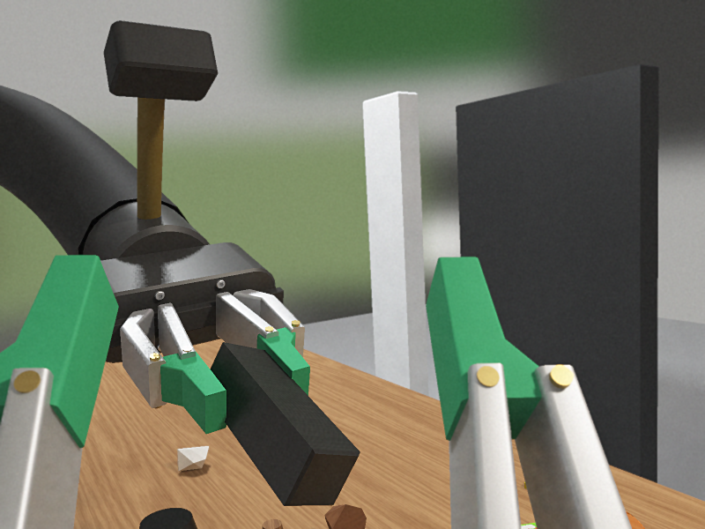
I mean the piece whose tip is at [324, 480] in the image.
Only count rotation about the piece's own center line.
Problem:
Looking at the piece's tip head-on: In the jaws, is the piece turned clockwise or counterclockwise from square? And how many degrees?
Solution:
clockwise, 25°
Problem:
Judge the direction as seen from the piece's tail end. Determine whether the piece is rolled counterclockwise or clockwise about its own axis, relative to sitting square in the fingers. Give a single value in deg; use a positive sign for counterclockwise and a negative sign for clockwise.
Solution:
25
